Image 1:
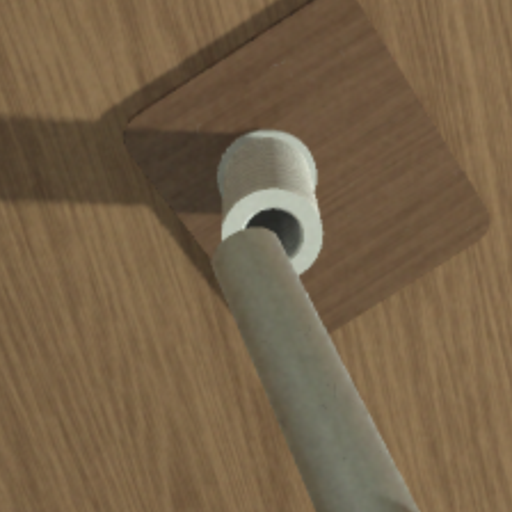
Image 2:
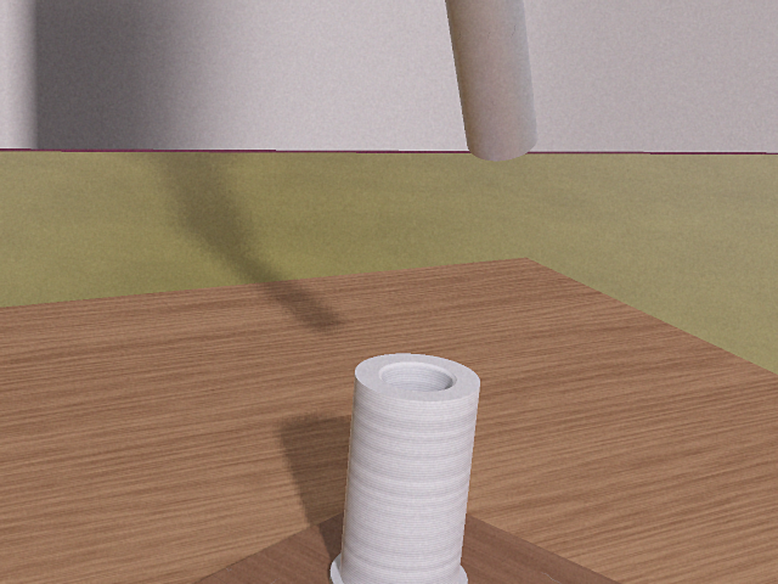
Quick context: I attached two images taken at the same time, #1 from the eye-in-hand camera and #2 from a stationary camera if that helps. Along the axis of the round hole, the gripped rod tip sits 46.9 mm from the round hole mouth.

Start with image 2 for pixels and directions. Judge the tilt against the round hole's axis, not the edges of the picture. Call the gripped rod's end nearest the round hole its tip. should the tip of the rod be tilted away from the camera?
no
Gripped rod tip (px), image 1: (246, 254)
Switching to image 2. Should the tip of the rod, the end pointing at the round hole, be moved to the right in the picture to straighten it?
No
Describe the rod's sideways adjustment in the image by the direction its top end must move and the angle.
Right, 12°
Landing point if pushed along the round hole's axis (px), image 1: (245, 178)
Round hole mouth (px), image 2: (417, 376)
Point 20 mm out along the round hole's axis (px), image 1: (275, 269)
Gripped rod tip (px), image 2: (502, 140)
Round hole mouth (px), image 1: (272, 236)
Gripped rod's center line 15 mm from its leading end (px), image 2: (493, 74)
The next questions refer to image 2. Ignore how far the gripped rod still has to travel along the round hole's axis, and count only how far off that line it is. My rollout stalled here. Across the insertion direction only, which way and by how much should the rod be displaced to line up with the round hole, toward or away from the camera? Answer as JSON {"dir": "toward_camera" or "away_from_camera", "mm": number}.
{"dir": "toward_camera", "mm": 11.9}
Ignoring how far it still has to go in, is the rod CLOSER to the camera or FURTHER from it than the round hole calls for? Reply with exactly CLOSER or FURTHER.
FURTHER
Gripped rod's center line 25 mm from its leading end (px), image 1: (290, 347)
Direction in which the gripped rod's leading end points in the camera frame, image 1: [-0.40, -0.59, 0.70]
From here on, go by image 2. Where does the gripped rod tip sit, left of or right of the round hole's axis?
Right
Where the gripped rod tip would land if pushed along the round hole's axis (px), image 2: (478, 361)
